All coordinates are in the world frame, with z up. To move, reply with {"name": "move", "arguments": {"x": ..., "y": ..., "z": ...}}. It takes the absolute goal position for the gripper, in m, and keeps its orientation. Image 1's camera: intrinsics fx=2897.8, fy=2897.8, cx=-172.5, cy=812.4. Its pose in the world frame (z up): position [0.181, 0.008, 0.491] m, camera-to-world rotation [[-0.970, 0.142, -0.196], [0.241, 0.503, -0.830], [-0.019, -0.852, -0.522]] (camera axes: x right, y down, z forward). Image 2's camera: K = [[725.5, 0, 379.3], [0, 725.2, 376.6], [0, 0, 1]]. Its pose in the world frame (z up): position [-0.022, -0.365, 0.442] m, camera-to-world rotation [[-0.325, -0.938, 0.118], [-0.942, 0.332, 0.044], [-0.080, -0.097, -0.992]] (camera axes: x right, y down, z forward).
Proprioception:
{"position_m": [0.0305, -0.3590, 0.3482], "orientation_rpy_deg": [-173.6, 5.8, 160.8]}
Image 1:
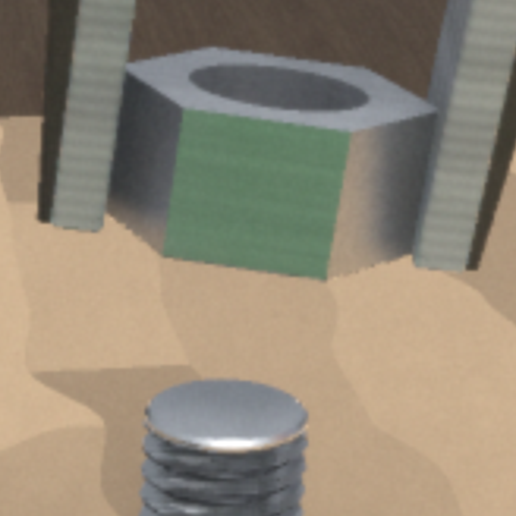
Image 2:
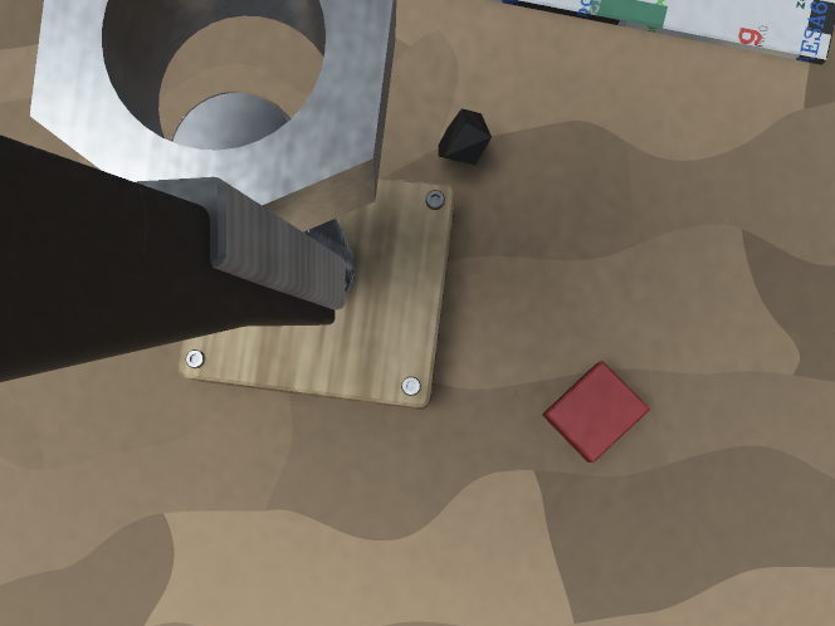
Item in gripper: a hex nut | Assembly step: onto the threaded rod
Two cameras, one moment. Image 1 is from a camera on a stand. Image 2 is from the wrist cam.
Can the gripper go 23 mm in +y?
{"name": "move", "arguments": {"x": 0.0305, "y": -0.3360, "z": 0.3482}}
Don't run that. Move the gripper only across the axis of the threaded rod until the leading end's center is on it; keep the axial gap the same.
{"name": "move", "arguments": {"x": 0.0363, "y": -0.3516, "z": 0.3482}}
